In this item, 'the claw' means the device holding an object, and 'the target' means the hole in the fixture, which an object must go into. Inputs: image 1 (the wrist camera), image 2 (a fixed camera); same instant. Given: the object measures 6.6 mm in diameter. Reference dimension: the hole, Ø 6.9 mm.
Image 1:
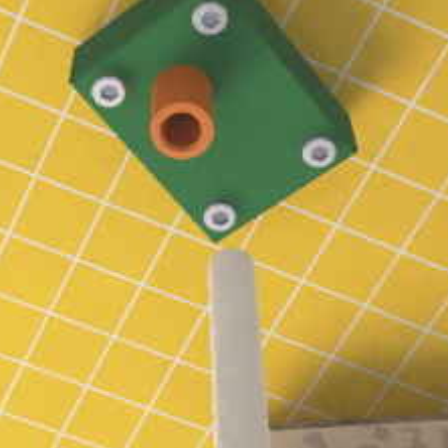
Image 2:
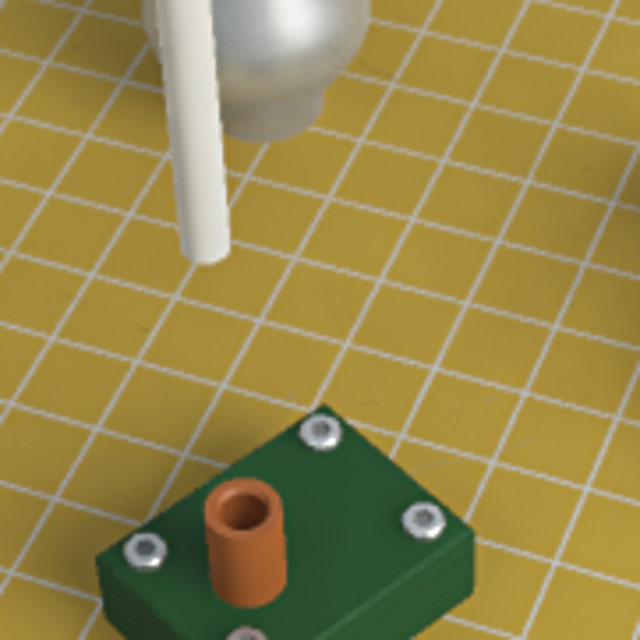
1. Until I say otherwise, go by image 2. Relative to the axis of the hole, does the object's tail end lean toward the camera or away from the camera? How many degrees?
0 degrees

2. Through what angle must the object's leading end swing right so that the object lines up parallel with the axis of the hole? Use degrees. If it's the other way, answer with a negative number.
0

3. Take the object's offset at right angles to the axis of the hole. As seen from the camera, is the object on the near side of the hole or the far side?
far

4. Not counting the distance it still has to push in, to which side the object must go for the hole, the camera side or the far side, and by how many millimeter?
To the camera side, 7.2 mm.

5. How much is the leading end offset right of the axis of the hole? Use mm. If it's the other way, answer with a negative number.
-1.9

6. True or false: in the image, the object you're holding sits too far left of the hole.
True
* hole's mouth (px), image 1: (182, 131)
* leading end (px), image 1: (231, 267)
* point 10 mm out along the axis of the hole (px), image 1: (182, 158)
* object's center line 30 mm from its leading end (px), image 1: (239, 400)
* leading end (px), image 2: (205, 246)
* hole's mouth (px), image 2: (242, 508)
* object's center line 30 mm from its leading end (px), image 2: (189, 77)
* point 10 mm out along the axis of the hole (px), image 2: (238, 463)
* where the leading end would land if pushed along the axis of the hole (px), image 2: (226, 471)
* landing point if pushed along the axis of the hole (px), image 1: (222, 120)
